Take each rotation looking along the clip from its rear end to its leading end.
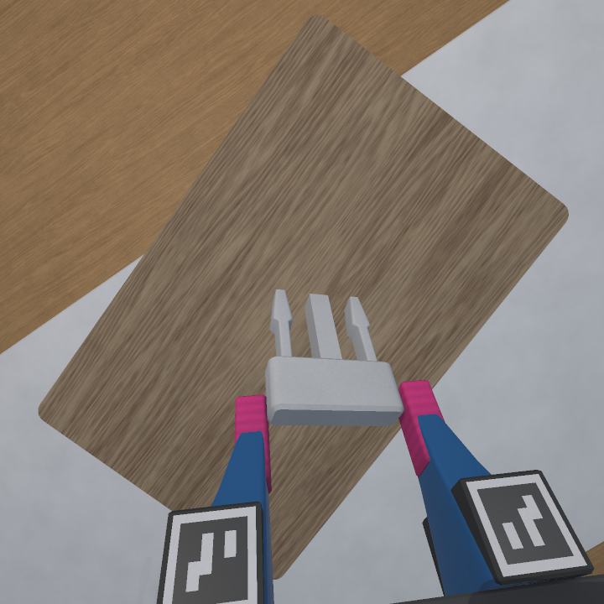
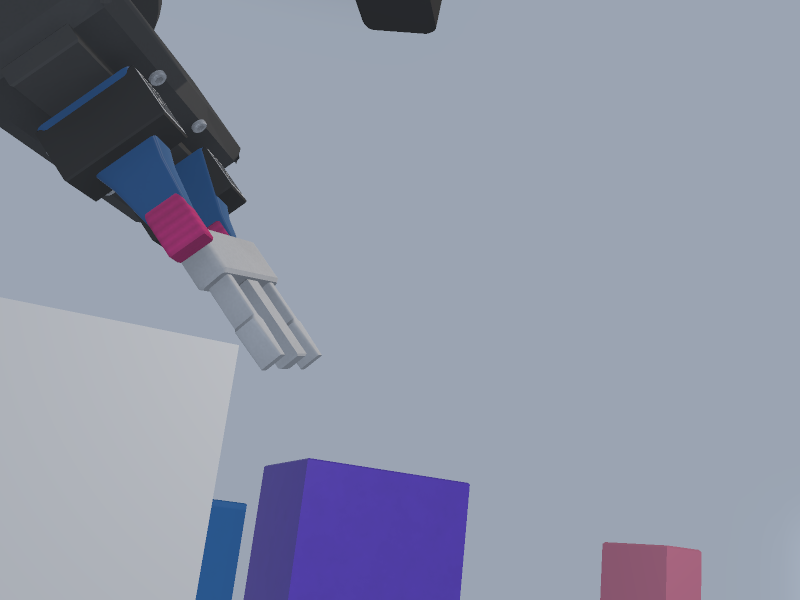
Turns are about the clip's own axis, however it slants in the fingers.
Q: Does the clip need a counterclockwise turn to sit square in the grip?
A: Yes
